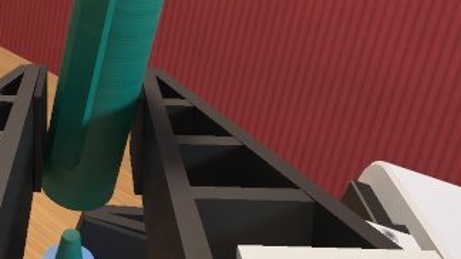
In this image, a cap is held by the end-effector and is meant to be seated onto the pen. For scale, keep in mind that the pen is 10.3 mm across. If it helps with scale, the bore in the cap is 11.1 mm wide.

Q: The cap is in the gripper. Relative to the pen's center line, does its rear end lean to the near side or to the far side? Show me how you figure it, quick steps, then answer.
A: If it were straight, the cap would be seen about 54° from end-on
It's seen about 46° from end-on
Its rear end leans 54 - 46 = 8° to the near side, so its leading end points to the far side
Final answer: near side

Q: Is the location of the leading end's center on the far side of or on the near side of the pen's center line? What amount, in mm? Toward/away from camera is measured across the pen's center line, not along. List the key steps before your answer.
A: Leading end at (76, 182), pen at (71, 234)
Gap along the axis ≈ 8.6 mm
Pushed straight on, it lands at (73, 223)
Its miss has a component of 11.1 px to the far side
Scale that way ≈ 3.92 px/mm
Offset = 11.1 / 3.92 = 2.8 mm
Final answer: 2.8 mm to the far side

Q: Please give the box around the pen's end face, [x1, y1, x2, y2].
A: [62, 228, 79, 241]

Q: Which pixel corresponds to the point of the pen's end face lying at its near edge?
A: (70, 240)

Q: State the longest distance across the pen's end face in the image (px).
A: 18

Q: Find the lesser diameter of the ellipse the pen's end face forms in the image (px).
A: 12

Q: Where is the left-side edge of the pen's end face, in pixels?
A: (62, 233)

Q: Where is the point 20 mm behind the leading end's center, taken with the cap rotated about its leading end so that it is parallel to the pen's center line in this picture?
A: (86, 78)

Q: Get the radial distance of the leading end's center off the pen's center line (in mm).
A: 2.8
